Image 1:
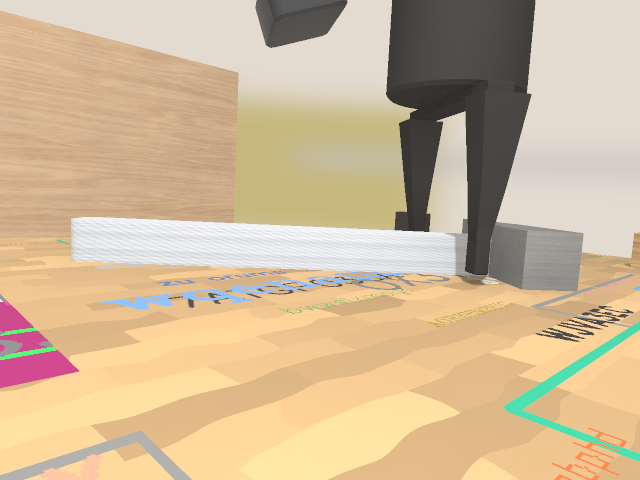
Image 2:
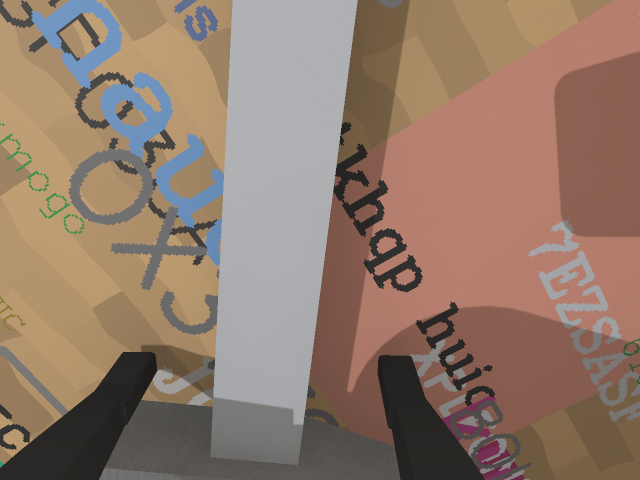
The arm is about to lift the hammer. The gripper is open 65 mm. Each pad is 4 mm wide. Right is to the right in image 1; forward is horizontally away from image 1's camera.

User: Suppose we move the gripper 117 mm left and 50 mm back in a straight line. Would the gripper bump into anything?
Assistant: Yes
